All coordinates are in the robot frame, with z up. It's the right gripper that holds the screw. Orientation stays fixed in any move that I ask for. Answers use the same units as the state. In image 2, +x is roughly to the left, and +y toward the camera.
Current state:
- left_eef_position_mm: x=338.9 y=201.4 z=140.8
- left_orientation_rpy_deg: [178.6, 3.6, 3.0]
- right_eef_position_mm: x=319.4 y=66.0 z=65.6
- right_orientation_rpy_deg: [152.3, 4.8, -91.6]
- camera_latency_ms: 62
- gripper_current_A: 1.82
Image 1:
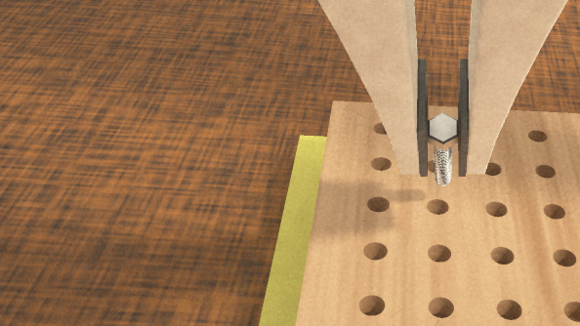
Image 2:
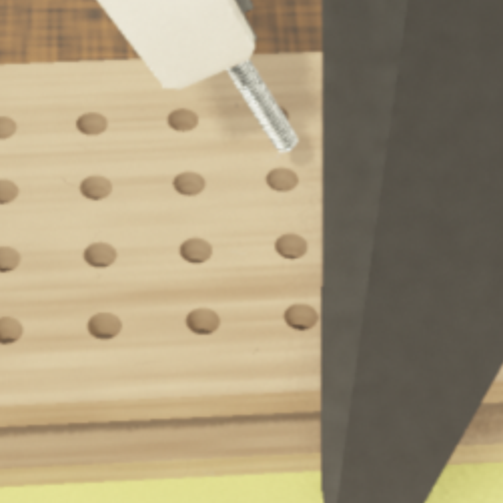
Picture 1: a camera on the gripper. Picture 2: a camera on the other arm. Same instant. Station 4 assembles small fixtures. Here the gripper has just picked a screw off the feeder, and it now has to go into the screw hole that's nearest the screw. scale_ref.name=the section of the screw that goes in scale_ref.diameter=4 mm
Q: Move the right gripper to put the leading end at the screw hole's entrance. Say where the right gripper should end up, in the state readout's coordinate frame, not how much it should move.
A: x=319.6 y=65.5 z=56.5
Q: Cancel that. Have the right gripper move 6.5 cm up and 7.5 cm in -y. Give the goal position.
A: x=319.4 y=-9.0 z=130.6
